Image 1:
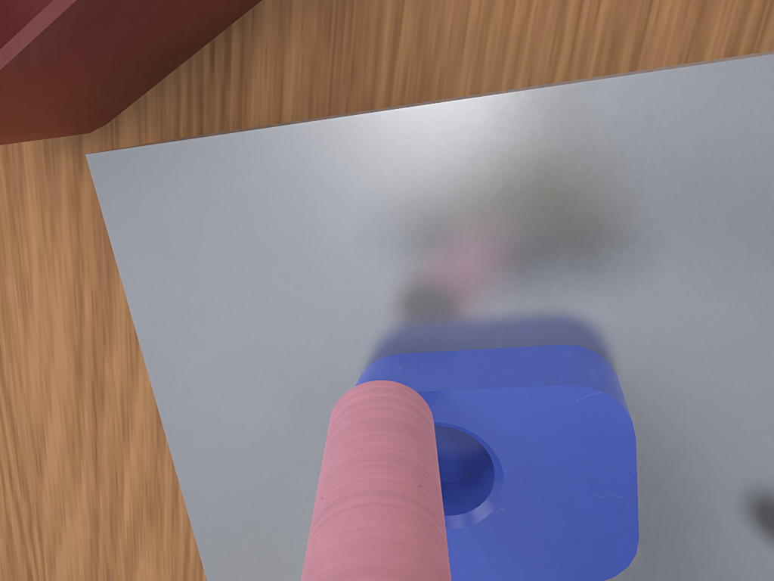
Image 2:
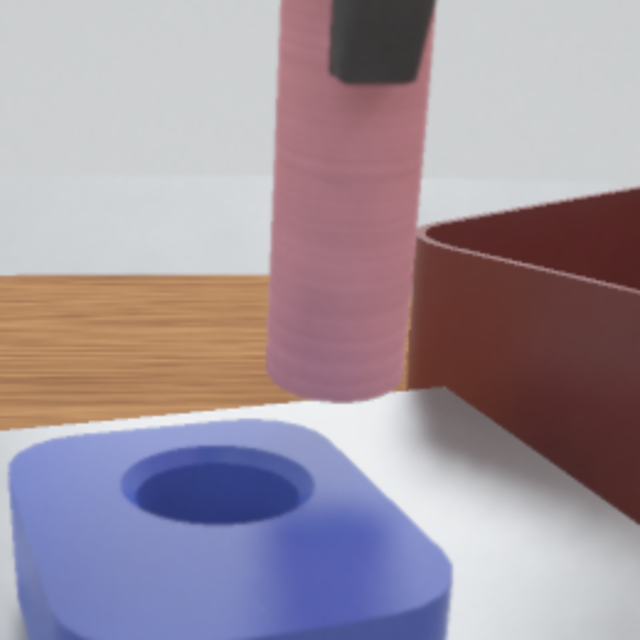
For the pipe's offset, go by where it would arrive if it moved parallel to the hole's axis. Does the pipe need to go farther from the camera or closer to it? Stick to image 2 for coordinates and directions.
Closer to the camera, by 13.8 mm.
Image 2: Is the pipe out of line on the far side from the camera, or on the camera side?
On the far side from the camera, 13.8 mm.
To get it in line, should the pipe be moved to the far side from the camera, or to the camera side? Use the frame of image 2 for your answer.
To the camera side, 13.8 mm.
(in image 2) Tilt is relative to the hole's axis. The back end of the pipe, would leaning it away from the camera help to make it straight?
Yes
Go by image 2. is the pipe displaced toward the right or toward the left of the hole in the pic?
toward the right
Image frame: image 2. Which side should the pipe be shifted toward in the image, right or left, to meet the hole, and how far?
Left, 16.2 mm
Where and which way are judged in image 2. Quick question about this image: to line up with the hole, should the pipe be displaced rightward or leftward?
It should be displaced leftward.
